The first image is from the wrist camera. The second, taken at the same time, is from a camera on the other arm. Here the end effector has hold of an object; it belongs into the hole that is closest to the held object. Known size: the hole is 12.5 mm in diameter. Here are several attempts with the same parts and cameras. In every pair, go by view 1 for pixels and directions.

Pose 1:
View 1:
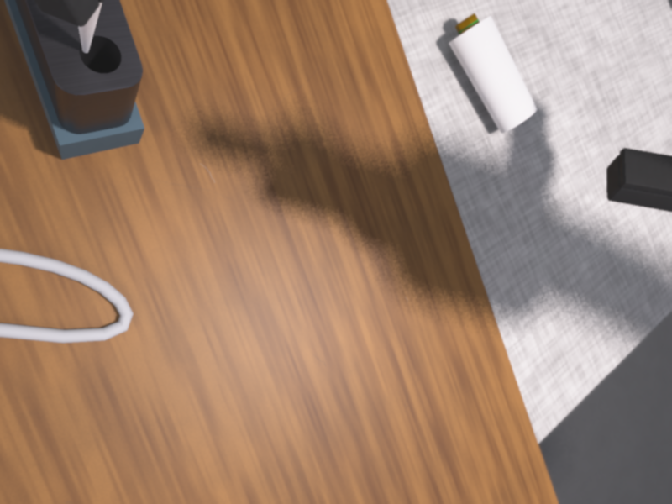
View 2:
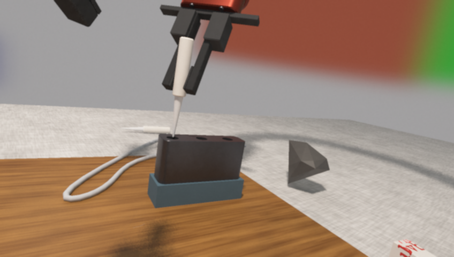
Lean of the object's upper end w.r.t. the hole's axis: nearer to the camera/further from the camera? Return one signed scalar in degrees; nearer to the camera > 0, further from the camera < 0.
-1
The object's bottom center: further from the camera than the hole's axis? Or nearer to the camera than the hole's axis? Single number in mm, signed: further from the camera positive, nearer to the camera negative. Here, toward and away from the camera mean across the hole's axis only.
0.4
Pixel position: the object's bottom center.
(85, 50)
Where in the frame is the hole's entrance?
(100, 54)
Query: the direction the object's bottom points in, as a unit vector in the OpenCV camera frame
[-0.45, 0.09, 0.89]

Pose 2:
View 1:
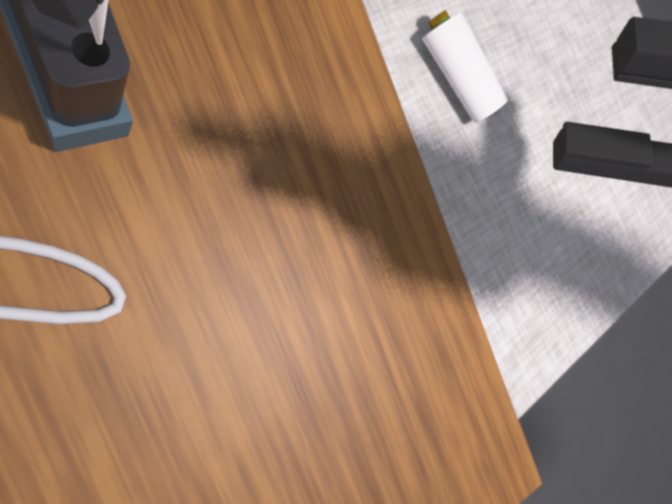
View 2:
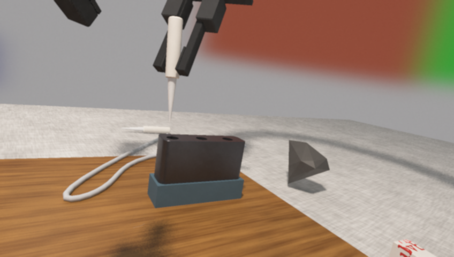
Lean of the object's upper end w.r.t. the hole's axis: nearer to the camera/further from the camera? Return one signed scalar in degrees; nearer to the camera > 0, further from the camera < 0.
4
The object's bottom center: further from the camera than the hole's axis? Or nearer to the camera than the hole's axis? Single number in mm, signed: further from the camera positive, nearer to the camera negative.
-4.6
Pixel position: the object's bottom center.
(99, 41)
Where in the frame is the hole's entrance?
(90, 49)
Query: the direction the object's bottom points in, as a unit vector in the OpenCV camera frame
[-0.38, 0.04, 0.92]

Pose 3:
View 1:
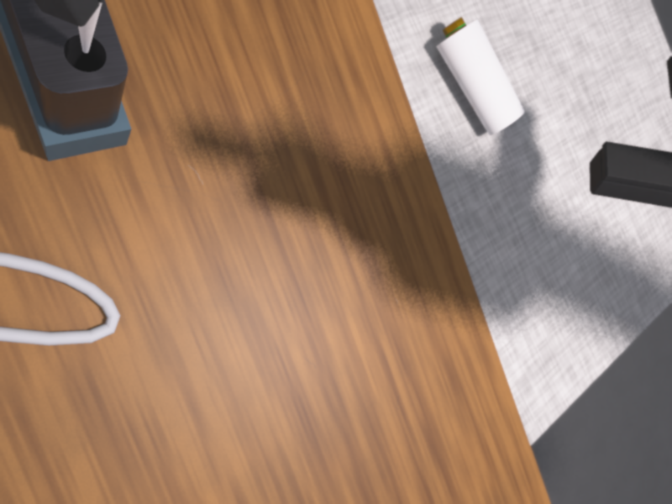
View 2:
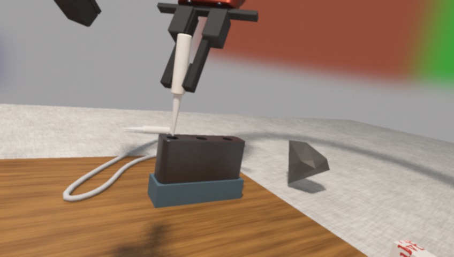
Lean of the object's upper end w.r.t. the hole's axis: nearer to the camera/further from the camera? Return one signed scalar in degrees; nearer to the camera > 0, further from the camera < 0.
0
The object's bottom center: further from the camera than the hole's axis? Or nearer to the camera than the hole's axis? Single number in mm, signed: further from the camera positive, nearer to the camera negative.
0.0
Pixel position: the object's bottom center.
(85, 50)
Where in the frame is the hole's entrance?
(85, 53)
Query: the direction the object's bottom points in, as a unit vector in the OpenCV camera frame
[-0.45, 0.09, 0.89]

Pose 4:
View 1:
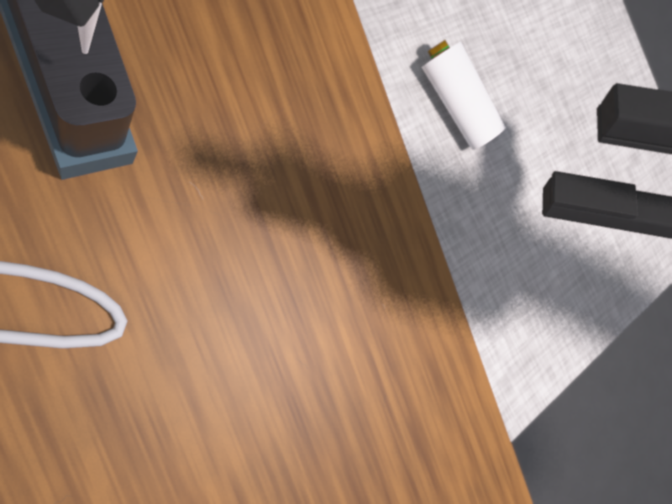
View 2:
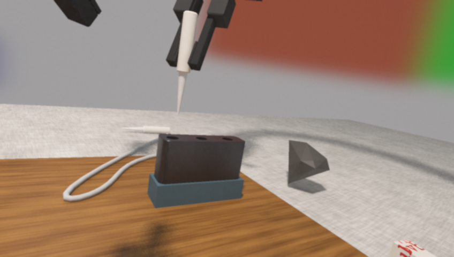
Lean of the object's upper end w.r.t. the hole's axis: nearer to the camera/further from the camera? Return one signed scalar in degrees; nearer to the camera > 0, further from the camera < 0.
0
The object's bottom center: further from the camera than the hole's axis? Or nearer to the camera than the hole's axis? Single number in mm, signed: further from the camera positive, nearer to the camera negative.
2.3
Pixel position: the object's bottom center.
(85, 51)
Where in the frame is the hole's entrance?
(98, 89)
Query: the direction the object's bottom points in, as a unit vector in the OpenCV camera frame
[-0.45, 0.10, 0.89]
